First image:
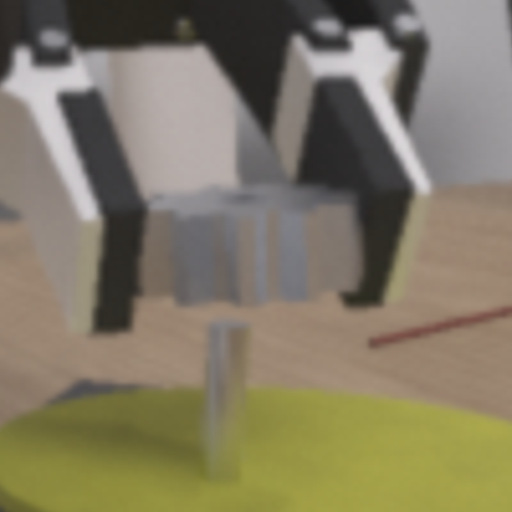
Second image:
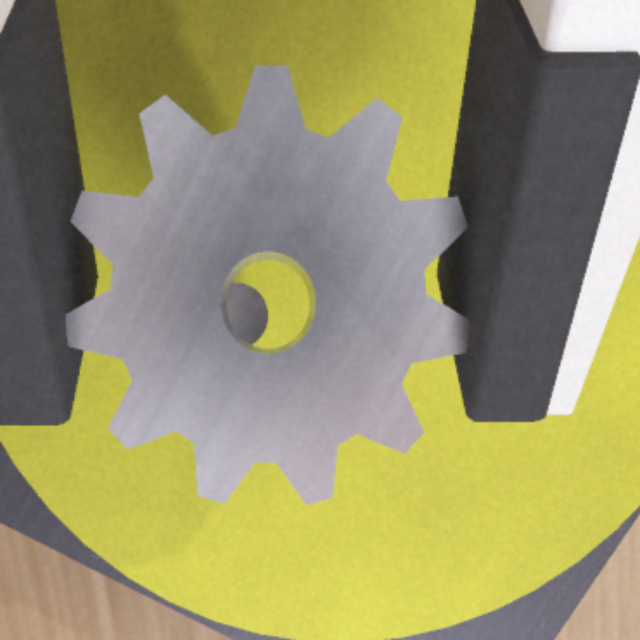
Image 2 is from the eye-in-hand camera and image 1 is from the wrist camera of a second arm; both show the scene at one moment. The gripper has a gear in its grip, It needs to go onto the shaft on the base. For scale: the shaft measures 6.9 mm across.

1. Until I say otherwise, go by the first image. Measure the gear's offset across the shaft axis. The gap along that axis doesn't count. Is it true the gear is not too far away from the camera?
No
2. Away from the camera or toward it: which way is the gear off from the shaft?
away
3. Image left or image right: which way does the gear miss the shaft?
Image right
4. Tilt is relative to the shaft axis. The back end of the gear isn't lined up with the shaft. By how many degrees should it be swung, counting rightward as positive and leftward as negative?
+5°
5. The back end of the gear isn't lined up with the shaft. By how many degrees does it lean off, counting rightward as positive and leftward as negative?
-5°
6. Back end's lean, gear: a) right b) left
b
